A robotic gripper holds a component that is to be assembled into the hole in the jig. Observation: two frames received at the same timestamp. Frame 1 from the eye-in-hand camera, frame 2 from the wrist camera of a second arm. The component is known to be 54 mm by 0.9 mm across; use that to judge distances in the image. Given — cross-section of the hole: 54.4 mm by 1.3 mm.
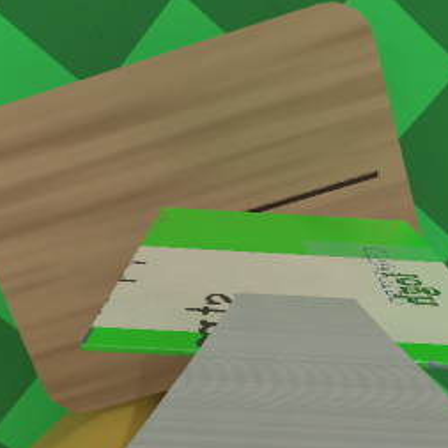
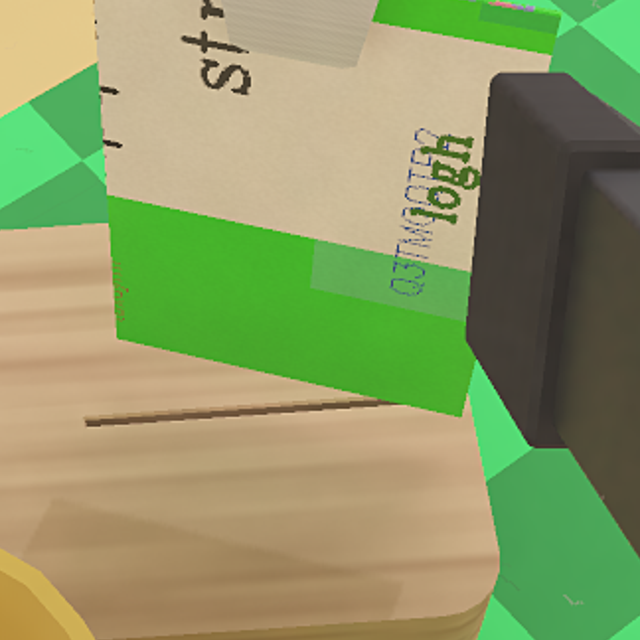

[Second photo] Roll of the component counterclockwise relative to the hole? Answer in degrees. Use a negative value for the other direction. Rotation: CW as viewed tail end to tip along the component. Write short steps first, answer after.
Across its tip, its midline runs from x=126, y=339 to x=452, y=414
Matched to the hole, that would run from x=119, y=387 to x=453, y=364
So it's rolled about 20° clockwise
=> -20
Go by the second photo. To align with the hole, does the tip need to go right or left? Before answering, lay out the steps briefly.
Tip at x=286, y=375, hole at x=256, y=410
Gap along the axis ≈ 11.0 mm
Pushed straight in, it lands at x=283, y=412
Its miss has a component of 27.5 px right
Scale that way ≈ 6.33 px/mm
Offset = 27.5 / 6.33 = 4.3 mm
=> Left
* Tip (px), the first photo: x=285, y=215
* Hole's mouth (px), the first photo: x=265, y=208
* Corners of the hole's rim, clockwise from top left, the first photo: x=159, y=237, x=372, y=173, x=374, y=178, x=161, y=242
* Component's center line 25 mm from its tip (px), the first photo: x=289, y=241
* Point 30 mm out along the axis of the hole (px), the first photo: x=266, y=236
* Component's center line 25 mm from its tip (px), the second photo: x=294, y=282
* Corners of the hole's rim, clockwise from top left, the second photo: x=91, y=418, x=420, y=394, x=421, y=401, x=91, y=425
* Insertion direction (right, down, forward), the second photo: [0.05, 0.54, 0.84]
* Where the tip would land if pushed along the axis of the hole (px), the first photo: x=284, y=206
